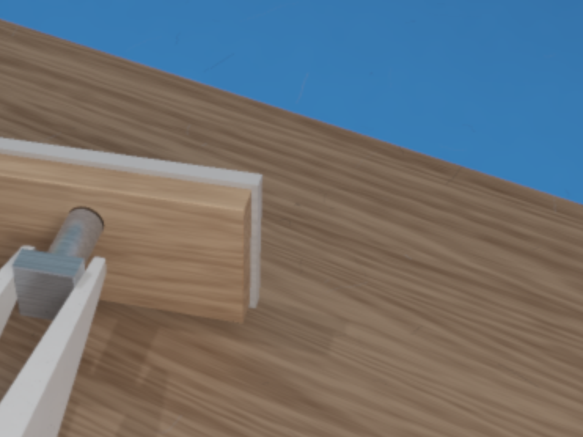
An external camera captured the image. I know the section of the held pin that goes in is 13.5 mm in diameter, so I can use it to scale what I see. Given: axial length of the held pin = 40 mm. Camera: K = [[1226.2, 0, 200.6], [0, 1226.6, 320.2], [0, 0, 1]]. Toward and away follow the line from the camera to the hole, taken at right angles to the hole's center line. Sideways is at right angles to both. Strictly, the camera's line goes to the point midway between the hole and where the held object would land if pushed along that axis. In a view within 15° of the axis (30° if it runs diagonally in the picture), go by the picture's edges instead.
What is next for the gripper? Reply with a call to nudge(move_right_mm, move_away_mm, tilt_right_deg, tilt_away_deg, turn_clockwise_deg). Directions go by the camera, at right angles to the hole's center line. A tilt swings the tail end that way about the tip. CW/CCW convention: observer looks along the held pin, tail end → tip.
nudge(-0.1, 0.0, 0, 0, 0)
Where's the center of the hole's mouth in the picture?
(85, 221)
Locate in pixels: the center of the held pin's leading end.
(84, 224)
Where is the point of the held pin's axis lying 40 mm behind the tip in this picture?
(46, 296)
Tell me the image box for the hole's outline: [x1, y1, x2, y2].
[67, 206, 104, 237]
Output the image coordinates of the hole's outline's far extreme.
(79, 234)
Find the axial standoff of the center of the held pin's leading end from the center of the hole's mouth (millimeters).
1 mm
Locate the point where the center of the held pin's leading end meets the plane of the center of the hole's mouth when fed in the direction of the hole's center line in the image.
(86, 222)
